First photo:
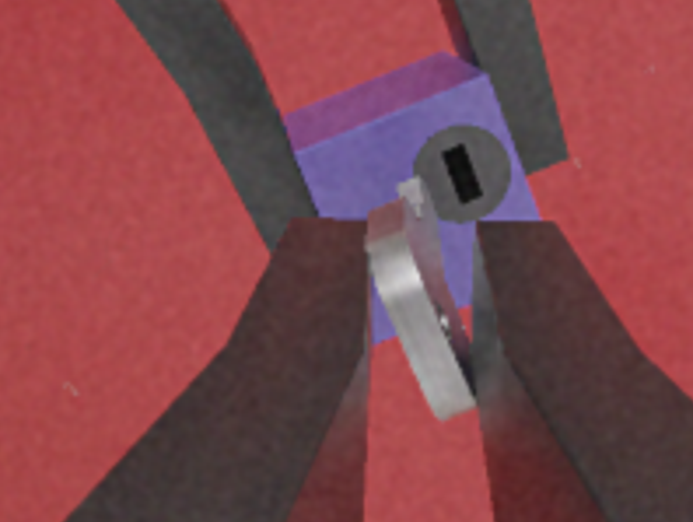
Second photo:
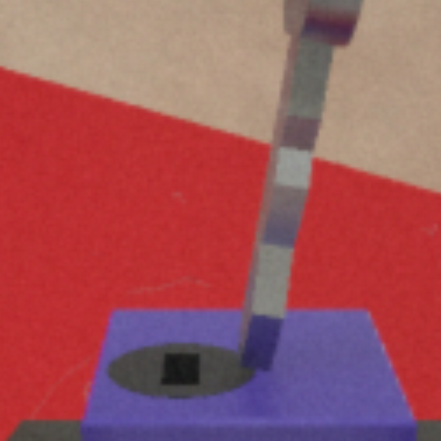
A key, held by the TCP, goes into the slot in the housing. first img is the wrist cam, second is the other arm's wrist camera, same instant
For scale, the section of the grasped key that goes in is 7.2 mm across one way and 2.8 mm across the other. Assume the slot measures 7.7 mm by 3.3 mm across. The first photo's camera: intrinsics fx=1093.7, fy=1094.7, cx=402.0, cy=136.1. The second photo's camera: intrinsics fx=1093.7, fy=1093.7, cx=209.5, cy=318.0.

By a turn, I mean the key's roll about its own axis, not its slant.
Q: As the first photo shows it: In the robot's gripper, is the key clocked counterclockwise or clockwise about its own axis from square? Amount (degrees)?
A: 23.7° counterclockwise
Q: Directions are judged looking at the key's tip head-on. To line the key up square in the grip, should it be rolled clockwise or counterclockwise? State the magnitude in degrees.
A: 23.7° counterclockwise
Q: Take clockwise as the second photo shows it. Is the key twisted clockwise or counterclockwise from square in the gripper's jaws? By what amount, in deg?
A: 23.7° counterclockwise
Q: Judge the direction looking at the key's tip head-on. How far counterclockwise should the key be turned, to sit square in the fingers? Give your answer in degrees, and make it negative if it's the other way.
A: 23.7
